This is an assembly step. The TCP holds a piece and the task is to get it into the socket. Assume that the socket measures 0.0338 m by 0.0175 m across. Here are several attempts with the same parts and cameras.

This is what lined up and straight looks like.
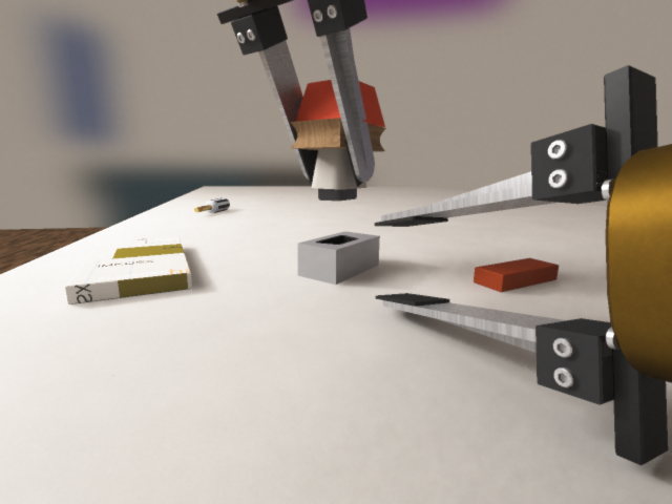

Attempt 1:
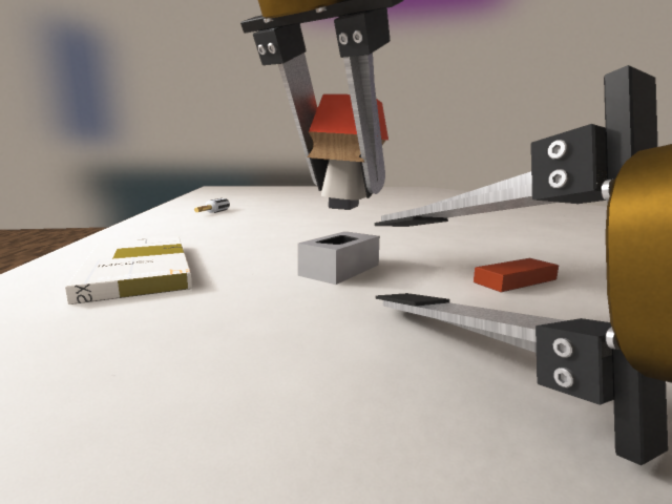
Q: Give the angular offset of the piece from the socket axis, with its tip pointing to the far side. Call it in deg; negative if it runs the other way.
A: 2
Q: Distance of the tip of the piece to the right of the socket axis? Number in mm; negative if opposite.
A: 3.6
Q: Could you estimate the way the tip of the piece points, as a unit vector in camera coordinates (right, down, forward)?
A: [-0.07, 0.96, 0.27]
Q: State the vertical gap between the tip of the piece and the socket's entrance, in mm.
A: 22.5 mm

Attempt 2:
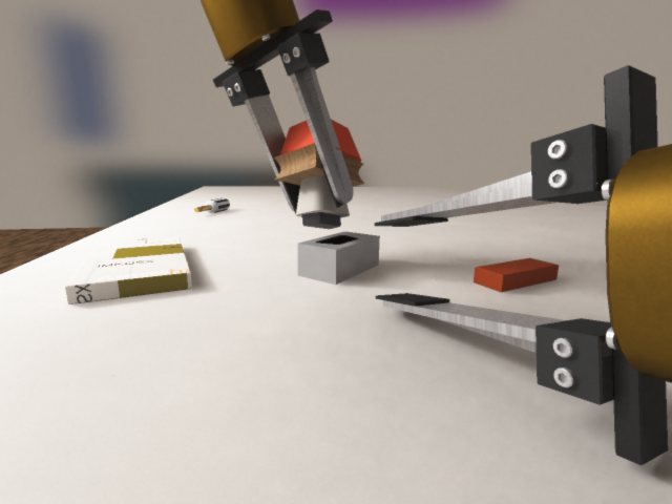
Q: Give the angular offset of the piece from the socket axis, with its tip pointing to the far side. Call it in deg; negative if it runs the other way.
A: -18
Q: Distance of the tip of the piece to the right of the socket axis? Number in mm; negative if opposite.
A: -10.9
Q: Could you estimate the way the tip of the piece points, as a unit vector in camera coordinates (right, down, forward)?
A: [0.05, 1.00, -0.09]
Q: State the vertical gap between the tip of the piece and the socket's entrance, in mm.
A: 8.5 mm

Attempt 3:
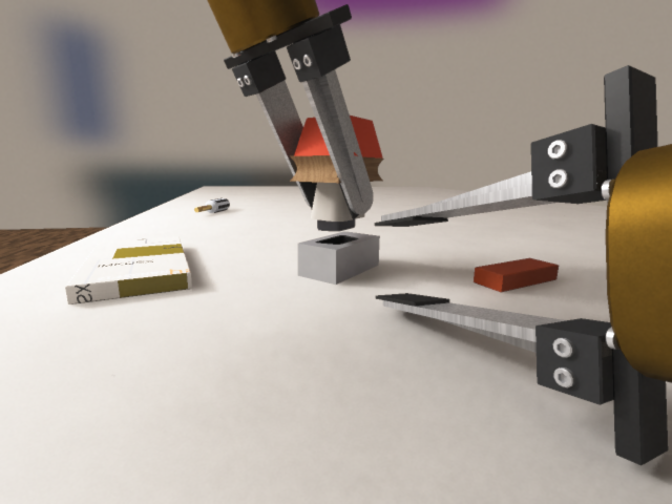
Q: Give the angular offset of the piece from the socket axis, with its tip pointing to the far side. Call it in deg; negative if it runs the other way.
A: 0
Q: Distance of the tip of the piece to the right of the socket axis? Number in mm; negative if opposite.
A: -0.6
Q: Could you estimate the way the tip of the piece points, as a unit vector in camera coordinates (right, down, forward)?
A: [-0.01, 0.97, 0.23]
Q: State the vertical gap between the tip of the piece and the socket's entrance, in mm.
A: 8.2 mm

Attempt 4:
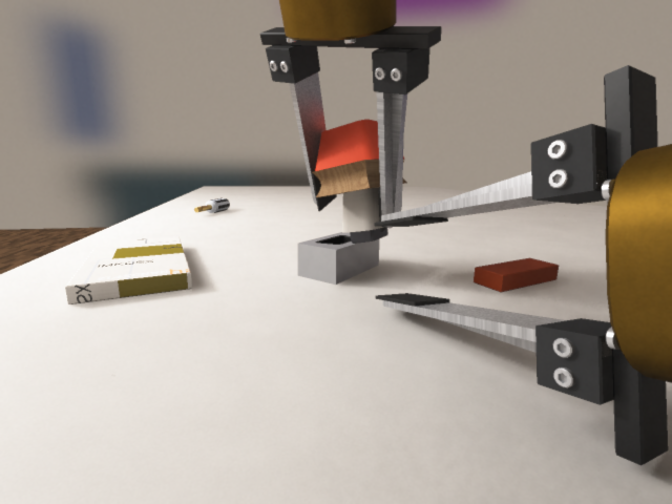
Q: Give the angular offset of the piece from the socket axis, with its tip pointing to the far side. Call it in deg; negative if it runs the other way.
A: -5
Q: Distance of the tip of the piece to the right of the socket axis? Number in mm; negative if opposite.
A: 22.7
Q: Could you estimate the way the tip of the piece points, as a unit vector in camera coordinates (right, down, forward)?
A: [0.16, 0.98, 0.14]
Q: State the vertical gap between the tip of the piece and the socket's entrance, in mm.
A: 3.7 mm

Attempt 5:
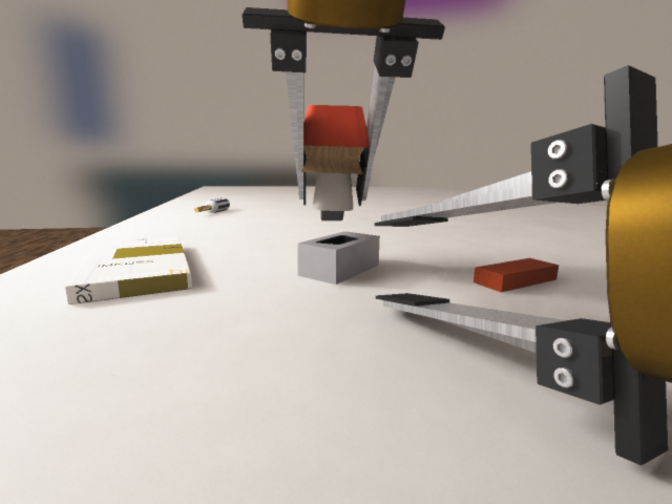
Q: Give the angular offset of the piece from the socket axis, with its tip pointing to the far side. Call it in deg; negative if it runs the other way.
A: 3
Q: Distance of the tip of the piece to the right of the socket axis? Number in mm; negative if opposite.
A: -4.4
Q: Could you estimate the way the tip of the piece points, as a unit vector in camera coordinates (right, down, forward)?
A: [-0.03, 0.96, 0.28]
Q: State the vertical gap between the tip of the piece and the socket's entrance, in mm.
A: 15.5 mm

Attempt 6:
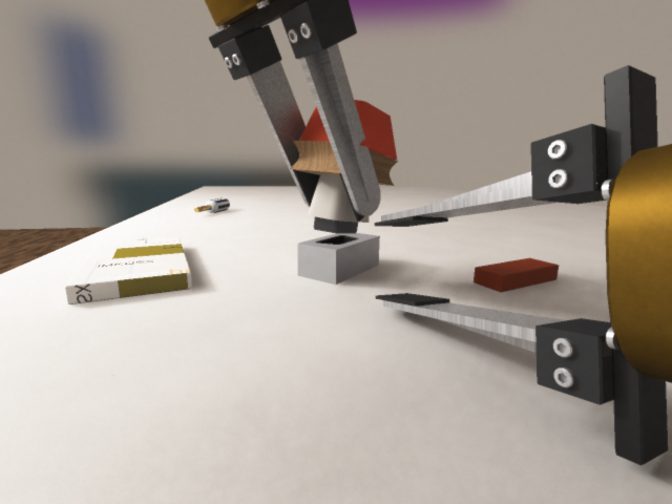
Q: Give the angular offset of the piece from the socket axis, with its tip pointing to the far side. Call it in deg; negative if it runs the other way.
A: -5
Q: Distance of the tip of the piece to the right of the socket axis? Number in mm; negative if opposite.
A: -1.1
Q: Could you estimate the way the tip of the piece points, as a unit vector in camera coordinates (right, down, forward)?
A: [-0.14, 0.98, 0.14]
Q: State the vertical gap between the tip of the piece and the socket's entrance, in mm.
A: 11.4 mm

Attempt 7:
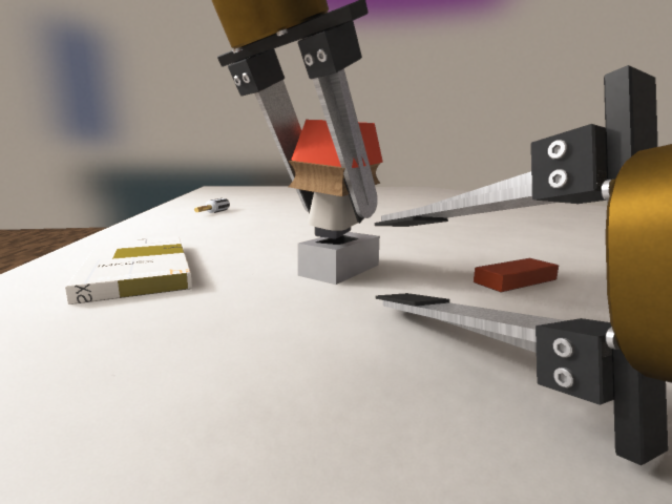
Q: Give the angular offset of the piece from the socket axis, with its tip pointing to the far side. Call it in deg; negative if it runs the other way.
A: 8
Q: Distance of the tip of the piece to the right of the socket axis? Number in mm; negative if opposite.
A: -3.1
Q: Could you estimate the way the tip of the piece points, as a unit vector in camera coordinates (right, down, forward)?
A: [-0.05, 0.93, 0.36]
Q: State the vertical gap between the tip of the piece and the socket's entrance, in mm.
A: 6.2 mm
